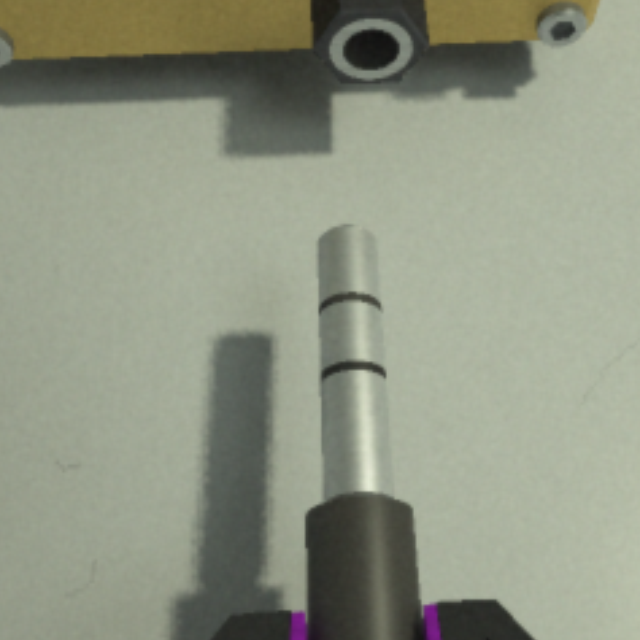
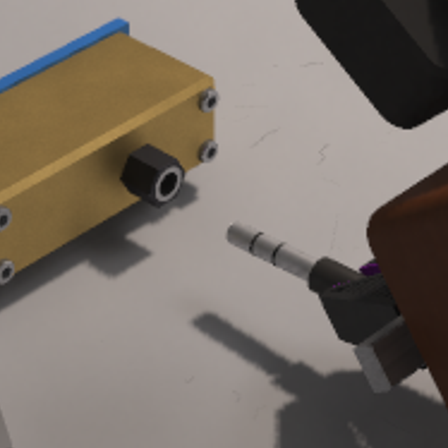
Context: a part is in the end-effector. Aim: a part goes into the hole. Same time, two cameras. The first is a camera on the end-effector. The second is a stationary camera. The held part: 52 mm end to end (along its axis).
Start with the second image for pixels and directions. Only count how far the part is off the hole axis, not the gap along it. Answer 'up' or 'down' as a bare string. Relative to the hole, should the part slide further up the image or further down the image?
up

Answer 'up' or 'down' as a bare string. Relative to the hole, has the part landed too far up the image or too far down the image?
down

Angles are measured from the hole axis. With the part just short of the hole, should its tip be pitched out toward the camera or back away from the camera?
Out toward the camera

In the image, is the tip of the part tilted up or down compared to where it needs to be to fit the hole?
down

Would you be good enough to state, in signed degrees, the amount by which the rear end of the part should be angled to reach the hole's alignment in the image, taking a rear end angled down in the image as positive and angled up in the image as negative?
+2°

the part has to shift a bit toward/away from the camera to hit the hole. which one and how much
away, 2.9 mm

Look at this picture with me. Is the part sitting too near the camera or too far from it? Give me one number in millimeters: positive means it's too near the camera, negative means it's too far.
+2.9 mm
